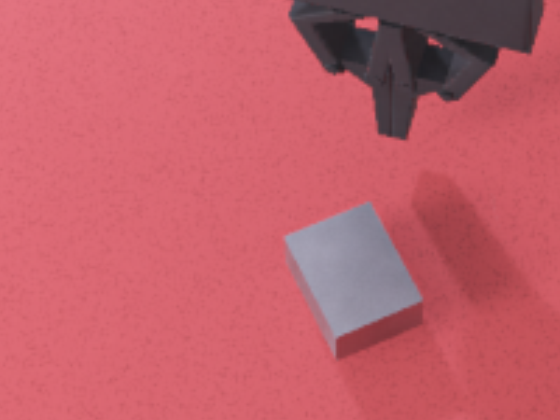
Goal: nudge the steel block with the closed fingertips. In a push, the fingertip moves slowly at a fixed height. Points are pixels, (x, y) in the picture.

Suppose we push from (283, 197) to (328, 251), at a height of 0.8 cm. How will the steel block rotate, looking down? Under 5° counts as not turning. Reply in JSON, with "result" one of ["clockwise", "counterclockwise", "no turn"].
{"result": "no turn"}
